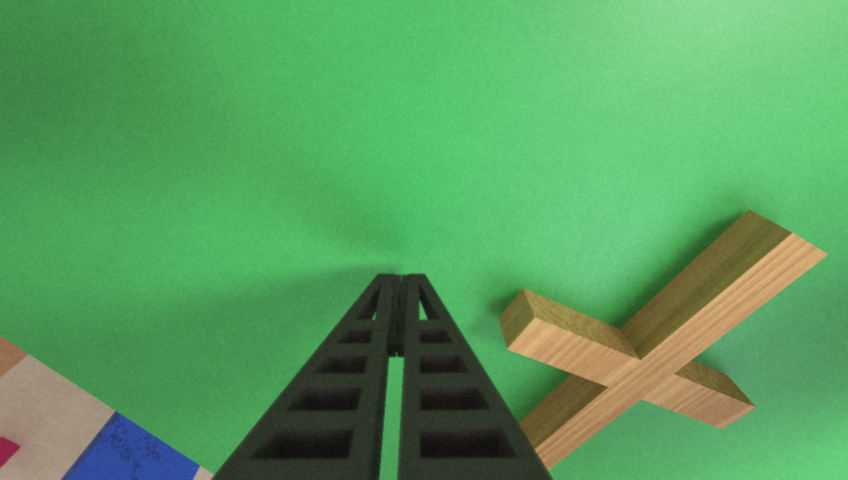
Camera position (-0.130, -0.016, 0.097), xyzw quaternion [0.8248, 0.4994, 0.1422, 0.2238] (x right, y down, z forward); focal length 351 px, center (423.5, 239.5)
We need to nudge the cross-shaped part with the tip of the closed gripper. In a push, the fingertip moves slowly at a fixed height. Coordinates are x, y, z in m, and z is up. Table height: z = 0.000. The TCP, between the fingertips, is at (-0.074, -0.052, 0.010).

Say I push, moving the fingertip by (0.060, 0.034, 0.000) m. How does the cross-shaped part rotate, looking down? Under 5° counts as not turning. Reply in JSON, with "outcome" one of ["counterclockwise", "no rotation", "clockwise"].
{"outcome": "counterclockwise"}
